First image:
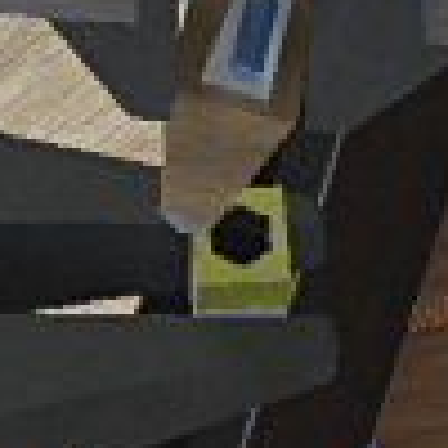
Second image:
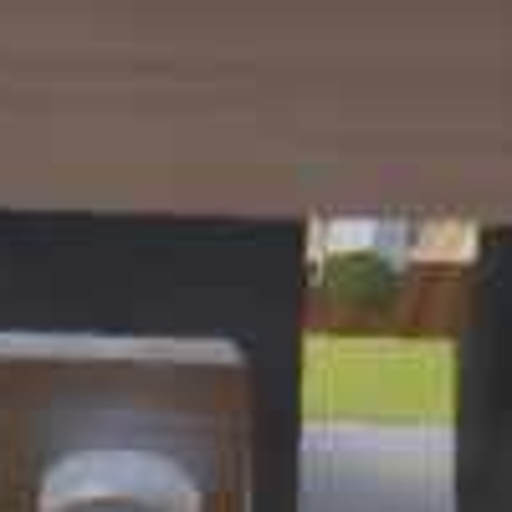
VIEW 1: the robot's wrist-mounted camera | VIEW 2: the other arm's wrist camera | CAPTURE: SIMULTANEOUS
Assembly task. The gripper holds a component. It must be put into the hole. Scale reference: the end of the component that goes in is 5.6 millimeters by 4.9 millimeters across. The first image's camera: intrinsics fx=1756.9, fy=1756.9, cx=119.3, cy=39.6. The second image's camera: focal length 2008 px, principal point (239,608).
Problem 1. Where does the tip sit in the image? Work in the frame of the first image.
(189,205)
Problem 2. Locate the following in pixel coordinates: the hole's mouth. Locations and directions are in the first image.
(240,235)
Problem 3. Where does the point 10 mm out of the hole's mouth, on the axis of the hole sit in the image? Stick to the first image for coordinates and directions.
(243,187)
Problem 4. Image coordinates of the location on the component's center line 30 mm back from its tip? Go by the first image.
(238,61)
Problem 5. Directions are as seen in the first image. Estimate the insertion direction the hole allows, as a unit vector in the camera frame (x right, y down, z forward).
[0.03, 0.49, 0.87]
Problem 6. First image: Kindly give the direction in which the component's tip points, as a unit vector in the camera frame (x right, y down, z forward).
[-0.08, 0.42, 0.90]
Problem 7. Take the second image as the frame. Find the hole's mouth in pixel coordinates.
(374,381)
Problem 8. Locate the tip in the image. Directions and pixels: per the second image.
(358,280)
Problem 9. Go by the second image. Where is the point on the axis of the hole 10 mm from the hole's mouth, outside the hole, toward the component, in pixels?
(375,260)
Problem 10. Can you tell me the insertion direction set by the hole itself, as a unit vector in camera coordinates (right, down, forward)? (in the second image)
[-0.05, 0.84, -0.54]
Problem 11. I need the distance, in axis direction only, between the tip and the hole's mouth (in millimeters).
4.2 mm
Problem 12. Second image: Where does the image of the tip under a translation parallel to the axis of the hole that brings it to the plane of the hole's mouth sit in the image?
(357,333)
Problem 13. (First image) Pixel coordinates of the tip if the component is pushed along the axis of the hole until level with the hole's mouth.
(189,225)
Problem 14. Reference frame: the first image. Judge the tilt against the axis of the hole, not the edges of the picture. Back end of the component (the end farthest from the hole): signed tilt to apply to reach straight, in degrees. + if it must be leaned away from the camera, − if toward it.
4°
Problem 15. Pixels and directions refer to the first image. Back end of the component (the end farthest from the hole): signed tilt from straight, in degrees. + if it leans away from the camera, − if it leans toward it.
-4°
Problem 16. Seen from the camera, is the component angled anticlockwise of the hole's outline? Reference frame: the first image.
No
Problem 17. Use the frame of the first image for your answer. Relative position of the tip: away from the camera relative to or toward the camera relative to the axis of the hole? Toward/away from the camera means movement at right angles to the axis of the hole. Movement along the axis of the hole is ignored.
away
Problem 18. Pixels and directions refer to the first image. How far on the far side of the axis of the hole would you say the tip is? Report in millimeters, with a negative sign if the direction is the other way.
0.8
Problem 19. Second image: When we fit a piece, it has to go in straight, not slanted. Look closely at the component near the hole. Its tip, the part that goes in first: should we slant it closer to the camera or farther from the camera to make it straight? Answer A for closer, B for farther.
B
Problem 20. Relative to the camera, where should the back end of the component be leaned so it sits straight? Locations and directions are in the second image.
Toward the camera
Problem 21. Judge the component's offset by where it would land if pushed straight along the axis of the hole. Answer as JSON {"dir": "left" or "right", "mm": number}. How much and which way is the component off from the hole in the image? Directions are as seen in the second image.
{"dir": "left", "mm": 1.0}
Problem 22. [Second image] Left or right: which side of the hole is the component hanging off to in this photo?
left
